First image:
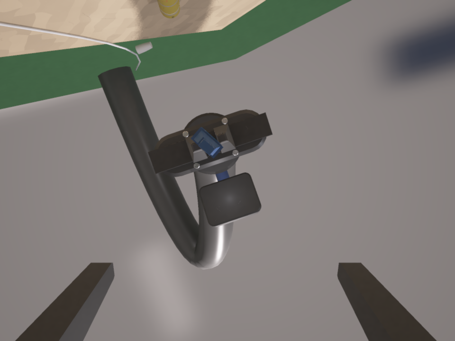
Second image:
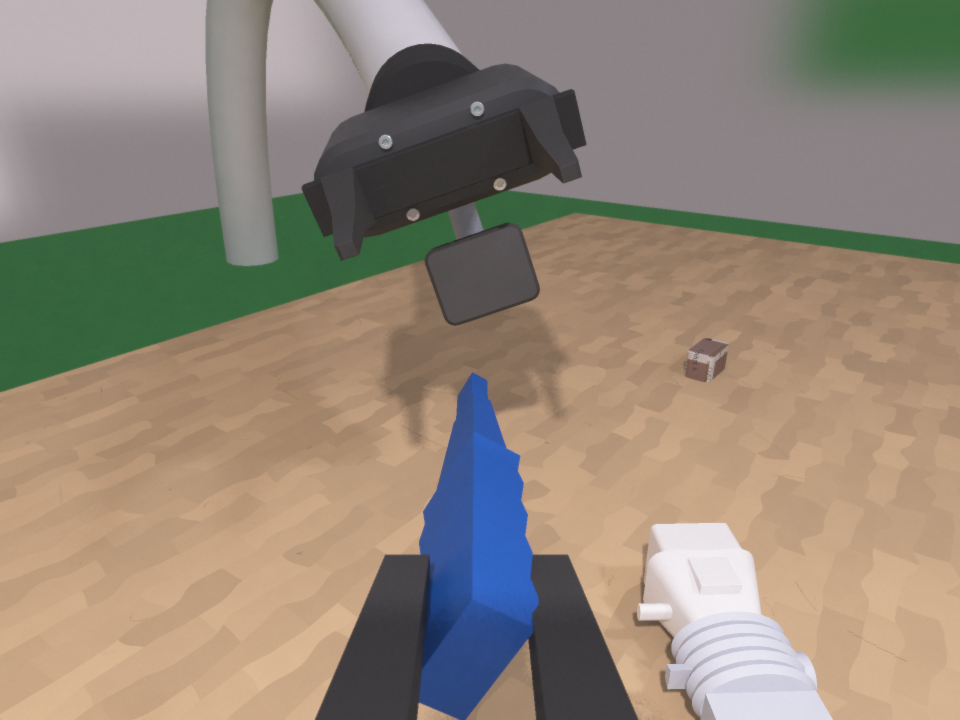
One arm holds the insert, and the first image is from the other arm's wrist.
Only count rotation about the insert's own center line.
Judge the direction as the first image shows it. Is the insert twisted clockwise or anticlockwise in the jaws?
Anticlockwise
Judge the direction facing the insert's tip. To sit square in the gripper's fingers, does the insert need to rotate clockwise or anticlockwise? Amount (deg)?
Clockwise, 30°
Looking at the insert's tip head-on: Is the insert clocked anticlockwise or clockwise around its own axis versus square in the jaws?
Anticlockwise
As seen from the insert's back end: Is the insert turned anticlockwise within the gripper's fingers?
No
